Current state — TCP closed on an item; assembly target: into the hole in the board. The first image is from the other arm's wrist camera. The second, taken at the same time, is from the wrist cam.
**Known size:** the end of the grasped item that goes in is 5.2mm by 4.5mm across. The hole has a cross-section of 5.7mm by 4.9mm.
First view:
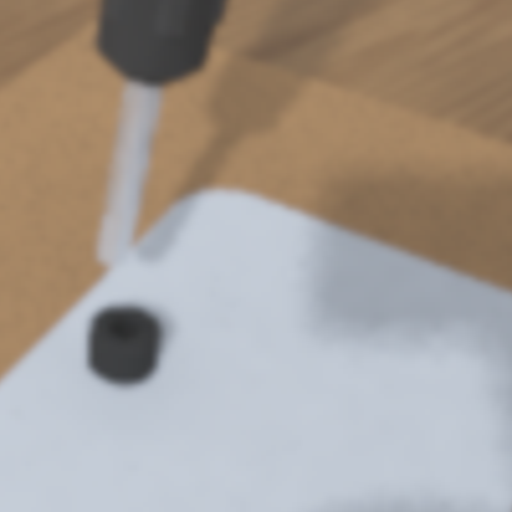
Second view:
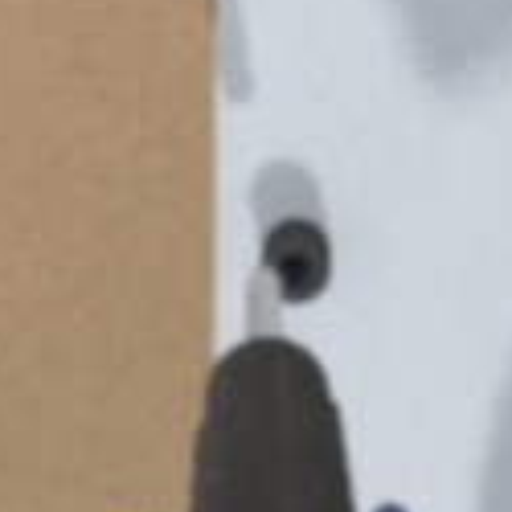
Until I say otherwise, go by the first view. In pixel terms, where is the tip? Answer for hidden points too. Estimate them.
(111, 258)
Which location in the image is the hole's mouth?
(125, 326)
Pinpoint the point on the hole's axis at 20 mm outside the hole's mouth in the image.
(137, 223)
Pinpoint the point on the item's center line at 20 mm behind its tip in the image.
(132, 152)
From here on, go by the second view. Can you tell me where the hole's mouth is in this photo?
(295, 269)
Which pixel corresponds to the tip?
(262, 282)
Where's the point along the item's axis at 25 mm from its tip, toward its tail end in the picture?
(265, 354)
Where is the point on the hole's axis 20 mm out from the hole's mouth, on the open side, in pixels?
(291, 323)
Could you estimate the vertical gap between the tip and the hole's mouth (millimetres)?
10.2
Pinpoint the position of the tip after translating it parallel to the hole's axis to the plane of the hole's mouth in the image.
(266, 256)
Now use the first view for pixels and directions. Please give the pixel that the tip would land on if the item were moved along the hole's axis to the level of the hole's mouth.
(106, 308)
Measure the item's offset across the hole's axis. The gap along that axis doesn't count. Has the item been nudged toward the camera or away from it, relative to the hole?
Away from it
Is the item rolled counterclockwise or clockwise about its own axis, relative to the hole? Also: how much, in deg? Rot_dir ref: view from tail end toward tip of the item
Hard to tell from this view: probably between 19° clockwise and 10° counterclockwise. I'd look again from closer, or from another side.
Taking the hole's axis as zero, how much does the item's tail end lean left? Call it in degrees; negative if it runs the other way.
-4
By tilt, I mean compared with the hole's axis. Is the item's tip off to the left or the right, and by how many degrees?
The left, 4°
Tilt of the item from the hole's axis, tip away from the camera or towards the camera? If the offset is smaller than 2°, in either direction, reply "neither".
neither
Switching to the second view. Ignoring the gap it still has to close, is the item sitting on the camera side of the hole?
Yes
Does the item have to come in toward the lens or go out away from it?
out
